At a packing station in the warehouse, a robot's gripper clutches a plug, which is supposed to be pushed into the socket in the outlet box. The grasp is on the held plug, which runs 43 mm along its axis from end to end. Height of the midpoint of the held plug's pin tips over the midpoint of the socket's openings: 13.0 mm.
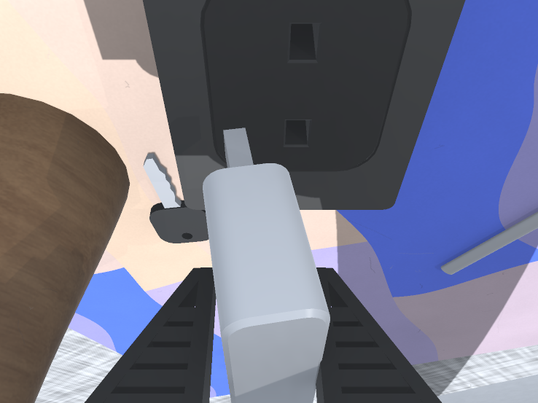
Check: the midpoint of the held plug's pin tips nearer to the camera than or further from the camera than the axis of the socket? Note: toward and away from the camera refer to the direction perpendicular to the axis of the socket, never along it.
further
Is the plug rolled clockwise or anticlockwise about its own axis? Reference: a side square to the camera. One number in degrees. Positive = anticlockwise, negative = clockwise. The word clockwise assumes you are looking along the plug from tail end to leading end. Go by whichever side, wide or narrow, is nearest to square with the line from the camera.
-5
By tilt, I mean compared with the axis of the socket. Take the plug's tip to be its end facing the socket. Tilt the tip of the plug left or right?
Right
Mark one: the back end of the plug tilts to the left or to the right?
right
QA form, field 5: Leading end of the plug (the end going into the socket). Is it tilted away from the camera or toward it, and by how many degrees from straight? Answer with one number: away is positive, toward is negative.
3°
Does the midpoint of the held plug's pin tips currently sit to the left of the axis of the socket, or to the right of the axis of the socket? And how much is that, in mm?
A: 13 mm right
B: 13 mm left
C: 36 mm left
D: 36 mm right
B
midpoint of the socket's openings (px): (300, 92)
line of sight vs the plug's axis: 45°
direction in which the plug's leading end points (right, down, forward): [-0.17, -0.76, 0.62]
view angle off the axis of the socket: 39°
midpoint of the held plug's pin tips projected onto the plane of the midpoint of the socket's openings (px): (239, 137)
